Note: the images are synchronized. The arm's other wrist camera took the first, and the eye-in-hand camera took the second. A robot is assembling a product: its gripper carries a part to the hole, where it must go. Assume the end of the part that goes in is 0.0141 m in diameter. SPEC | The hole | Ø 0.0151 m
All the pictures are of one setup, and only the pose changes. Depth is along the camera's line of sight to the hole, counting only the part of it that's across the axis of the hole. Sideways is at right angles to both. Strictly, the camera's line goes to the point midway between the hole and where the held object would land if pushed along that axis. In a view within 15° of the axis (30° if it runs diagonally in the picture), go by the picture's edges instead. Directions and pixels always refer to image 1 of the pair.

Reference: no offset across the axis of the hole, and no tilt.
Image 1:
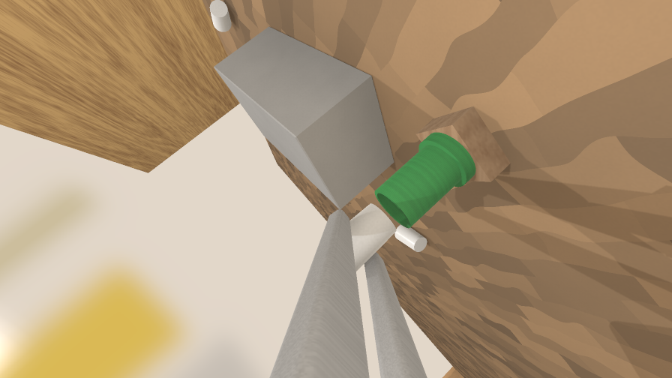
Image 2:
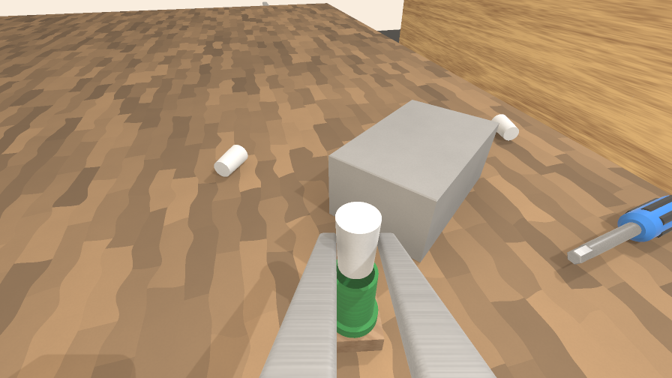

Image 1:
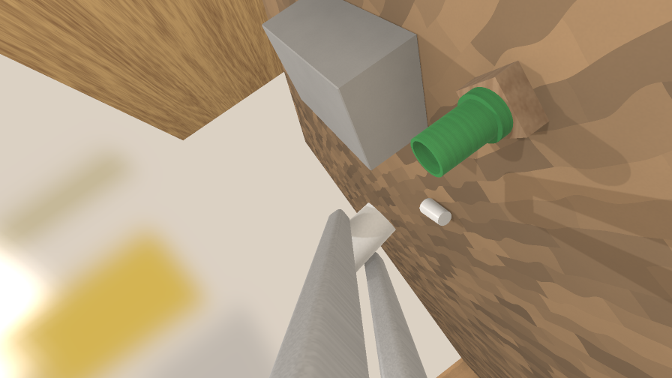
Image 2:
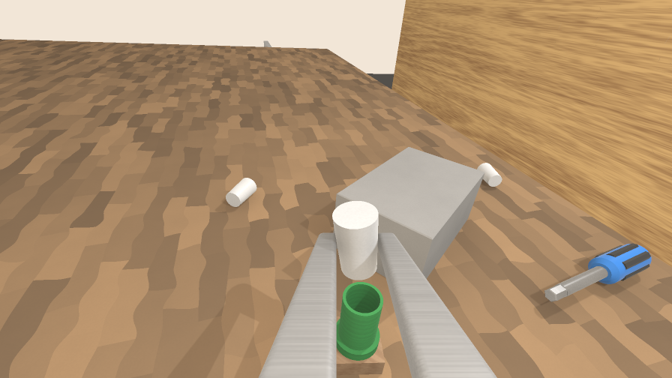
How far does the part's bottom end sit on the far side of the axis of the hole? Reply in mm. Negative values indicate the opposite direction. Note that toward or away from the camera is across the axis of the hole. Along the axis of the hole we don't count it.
-5.0
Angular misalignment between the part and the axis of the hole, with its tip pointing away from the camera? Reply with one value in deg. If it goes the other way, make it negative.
-3
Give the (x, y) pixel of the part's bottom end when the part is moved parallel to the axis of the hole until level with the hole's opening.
(442, 171)

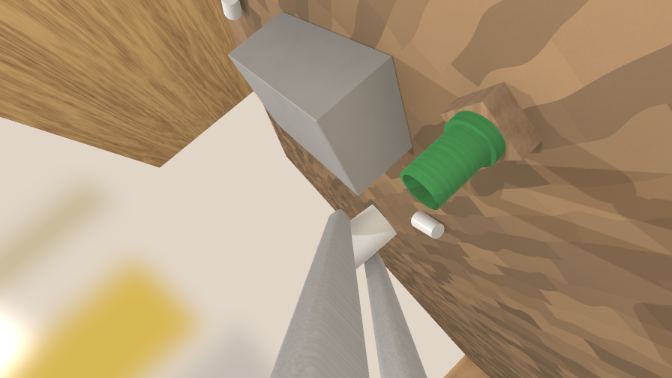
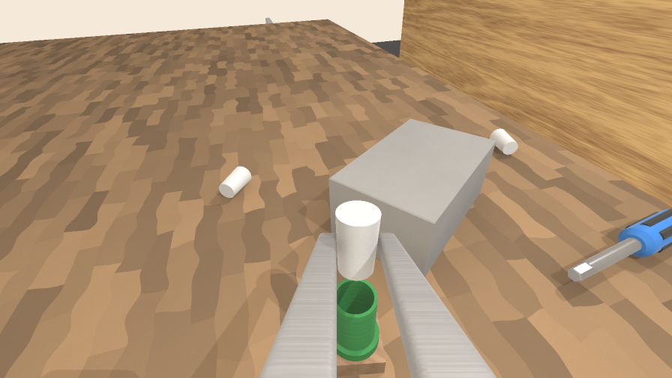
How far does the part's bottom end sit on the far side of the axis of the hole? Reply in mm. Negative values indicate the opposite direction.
+1.6
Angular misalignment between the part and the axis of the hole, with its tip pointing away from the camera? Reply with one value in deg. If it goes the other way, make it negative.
-5
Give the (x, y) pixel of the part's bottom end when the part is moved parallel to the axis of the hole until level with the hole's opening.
(415, 189)

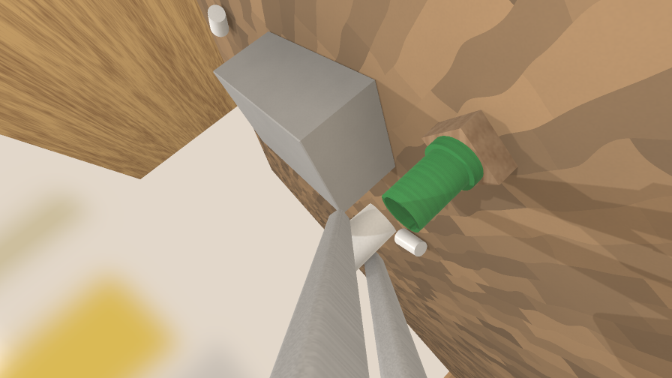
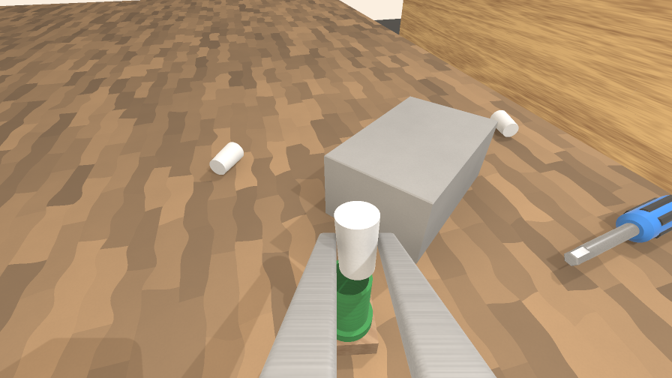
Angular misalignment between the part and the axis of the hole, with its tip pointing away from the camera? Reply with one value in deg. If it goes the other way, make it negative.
-7
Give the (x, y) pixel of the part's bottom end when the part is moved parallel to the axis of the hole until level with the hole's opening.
(393, 207)

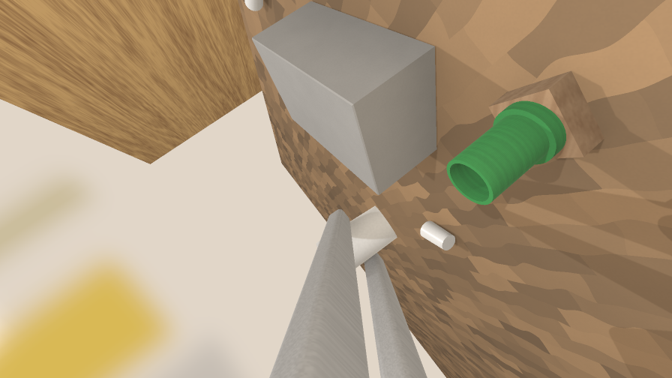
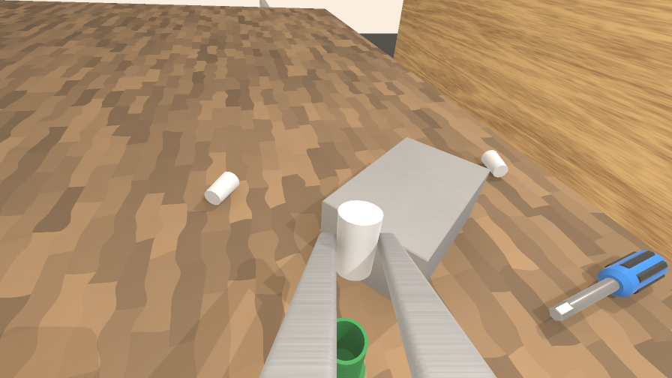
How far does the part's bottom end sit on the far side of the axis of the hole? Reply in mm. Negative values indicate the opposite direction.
+12.0
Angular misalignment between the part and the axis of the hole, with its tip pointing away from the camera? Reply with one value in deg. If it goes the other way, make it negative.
-9
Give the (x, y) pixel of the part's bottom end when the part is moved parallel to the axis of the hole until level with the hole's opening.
(440, 177)

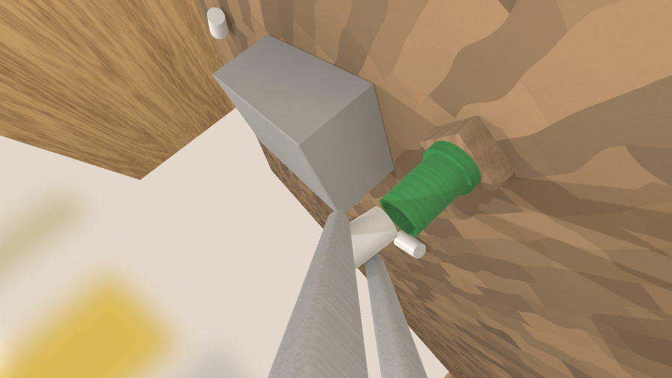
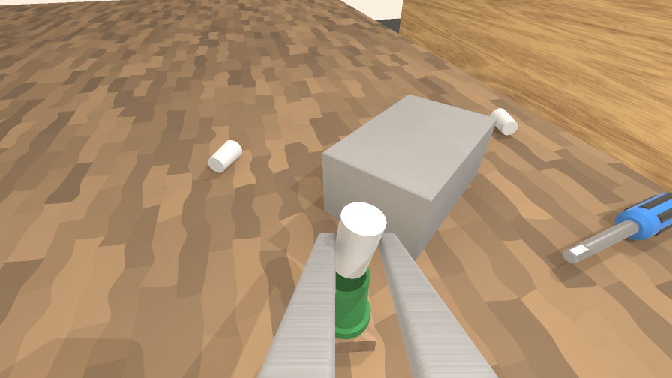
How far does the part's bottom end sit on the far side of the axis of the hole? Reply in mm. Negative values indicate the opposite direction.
+1.2
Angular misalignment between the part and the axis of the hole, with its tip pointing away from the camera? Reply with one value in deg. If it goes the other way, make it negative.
+4
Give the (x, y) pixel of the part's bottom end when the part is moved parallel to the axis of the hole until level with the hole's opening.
(393, 214)
